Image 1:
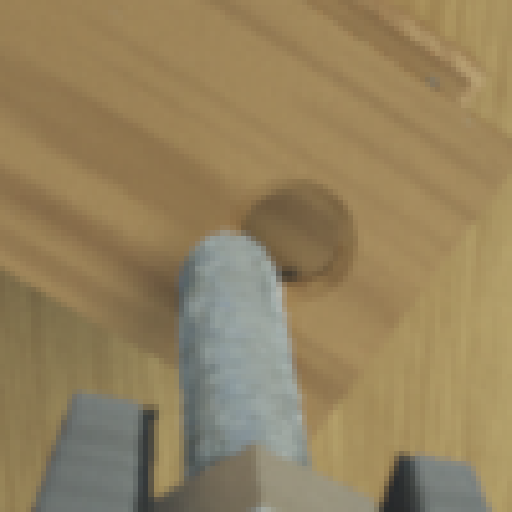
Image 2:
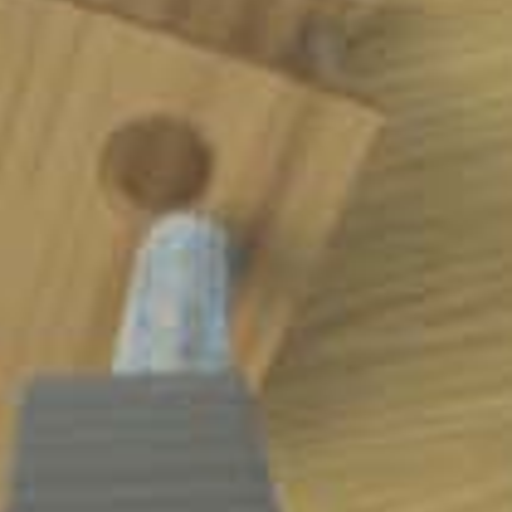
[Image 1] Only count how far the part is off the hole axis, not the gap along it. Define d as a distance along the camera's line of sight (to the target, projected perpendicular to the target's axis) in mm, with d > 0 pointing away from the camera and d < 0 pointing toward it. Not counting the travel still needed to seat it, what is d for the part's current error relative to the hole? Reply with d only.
1.8

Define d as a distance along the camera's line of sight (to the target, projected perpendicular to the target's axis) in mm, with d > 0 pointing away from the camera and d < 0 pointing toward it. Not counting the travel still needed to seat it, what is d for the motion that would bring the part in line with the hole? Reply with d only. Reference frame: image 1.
-1.8

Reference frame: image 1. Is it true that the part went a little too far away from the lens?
Yes

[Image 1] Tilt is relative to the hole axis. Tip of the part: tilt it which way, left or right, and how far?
3.1° to the right

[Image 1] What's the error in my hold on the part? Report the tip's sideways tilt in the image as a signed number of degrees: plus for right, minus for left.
-3.1°

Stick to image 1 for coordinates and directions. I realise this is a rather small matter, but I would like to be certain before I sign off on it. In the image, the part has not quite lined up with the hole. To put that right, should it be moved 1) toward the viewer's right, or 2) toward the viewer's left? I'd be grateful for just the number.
1

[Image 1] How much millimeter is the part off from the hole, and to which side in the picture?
8.0 mm to the left
